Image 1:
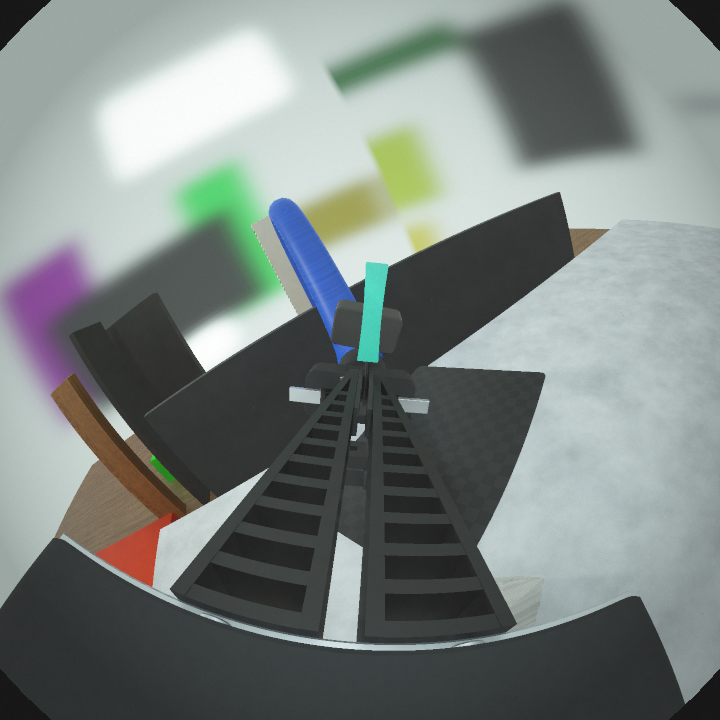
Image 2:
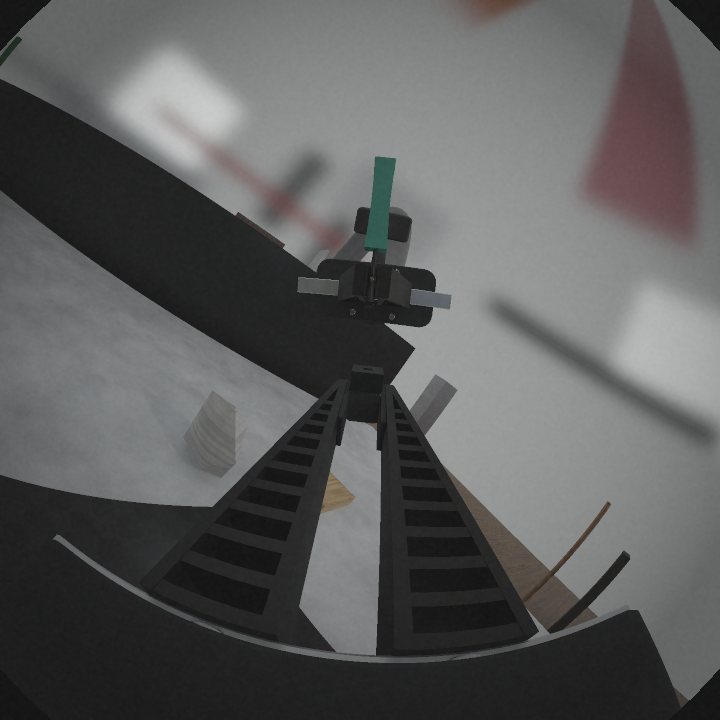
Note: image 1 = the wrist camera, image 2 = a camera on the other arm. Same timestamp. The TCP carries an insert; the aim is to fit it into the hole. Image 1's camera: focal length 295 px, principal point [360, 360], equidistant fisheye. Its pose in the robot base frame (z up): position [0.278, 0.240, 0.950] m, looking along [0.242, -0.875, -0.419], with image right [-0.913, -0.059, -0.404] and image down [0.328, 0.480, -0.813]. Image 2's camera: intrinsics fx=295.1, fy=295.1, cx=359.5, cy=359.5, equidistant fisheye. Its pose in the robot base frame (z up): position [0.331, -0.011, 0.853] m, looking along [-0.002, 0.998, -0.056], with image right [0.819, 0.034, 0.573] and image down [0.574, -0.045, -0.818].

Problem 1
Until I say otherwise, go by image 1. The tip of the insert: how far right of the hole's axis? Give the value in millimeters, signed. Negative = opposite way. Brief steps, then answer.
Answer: Tip at [362, 414], hole at [353, 448]
Gap along the axis ≈ 22.8 mm
Pushed straight in, it lands at [358, 448]
Its miss has a component of 4.8 px right
Scale that way ≈ 1.79 px/mm
Offset = 4.8 / 1.79 = 2.7 mm
Final answer: 2.7
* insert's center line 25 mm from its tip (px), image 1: [366, 370]
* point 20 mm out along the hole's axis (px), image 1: [356, 418]
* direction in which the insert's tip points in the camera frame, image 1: [-0.09, 0.93, 0.35]
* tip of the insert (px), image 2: [367, 319]
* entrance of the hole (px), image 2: [367, 369]
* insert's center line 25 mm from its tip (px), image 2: [374, 263]
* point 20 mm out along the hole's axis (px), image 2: [373, 326]
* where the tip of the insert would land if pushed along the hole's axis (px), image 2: [362, 368]
